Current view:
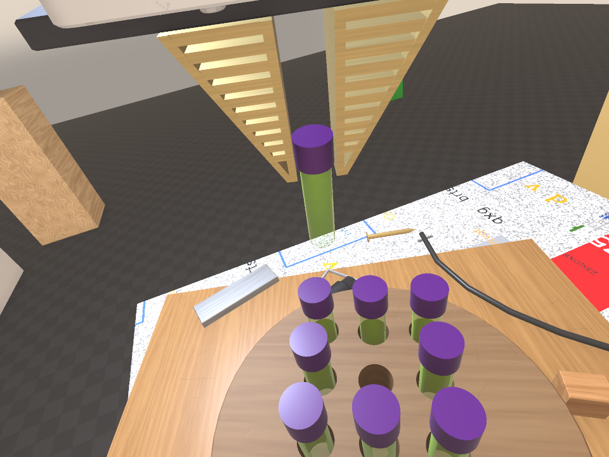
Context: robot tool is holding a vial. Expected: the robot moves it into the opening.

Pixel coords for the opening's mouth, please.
[375, 380]
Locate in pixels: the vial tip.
[322, 238]
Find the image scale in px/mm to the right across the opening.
2.6
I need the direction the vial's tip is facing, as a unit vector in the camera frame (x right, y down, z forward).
[0.10, 0.66, 0.74]
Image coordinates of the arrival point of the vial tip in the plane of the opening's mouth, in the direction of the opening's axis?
[332, 291]
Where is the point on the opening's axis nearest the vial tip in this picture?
[371, 327]
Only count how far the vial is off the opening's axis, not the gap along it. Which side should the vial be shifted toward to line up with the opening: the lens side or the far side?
the lens side
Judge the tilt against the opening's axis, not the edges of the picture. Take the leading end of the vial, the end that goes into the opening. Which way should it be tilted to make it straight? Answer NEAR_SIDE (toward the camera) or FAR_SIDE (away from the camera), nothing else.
NEAR_SIDE
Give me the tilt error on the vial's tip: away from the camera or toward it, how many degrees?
Away from the camera, 9°
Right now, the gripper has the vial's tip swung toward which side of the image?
Left
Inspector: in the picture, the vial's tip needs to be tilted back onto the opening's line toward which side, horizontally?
Right
